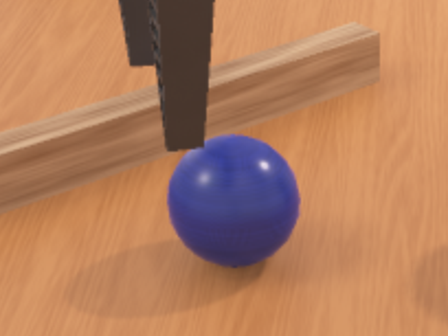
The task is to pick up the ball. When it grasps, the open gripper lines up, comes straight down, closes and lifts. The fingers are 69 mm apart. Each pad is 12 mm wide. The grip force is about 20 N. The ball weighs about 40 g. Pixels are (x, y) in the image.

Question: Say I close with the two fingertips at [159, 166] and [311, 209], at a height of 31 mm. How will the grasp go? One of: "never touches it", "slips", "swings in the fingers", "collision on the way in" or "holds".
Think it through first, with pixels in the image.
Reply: Way in: clear.
The fingers overlap it by 19 mm from their tips.
Width at the pads: 47 mm
Once gripped, the pads press on it about 10° from head-on.
Weight: about 40 g
Center of mass: [234, 201], 1 mm horizontally from the middle of where it's gripped
The pads can hold that.
Answer: holds
